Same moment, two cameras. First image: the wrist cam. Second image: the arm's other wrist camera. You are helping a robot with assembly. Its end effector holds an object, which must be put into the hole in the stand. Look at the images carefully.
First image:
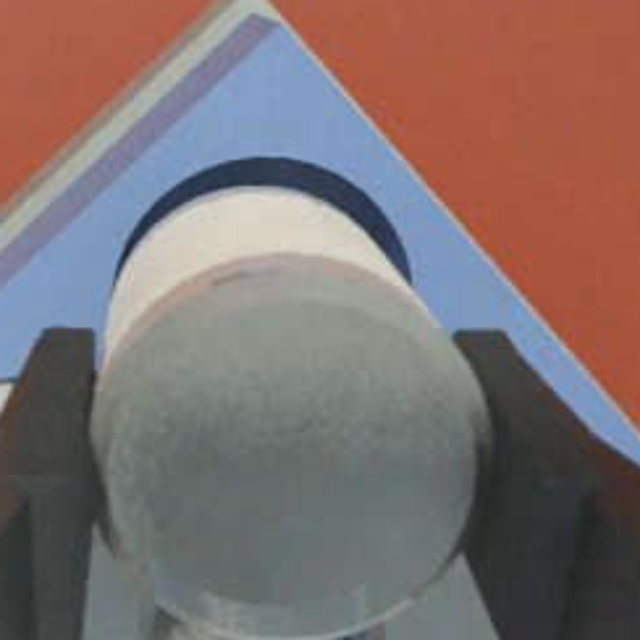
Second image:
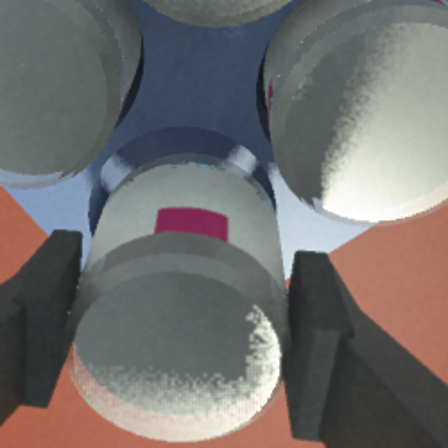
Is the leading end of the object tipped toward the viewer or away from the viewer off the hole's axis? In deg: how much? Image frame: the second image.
0 degrees
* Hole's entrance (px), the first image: (261, 308)
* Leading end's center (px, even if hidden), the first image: (252, 326)
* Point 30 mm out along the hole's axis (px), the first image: (284, 383)
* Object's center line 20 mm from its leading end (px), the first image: (265, 377)
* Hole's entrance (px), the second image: (180, 218)
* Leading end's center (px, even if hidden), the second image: (187, 234)
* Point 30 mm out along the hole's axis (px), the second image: (171, 284)
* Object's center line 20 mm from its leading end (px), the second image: (182, 280)
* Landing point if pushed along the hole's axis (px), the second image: (188, 218)
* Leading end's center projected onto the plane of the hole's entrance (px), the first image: (248, 308)
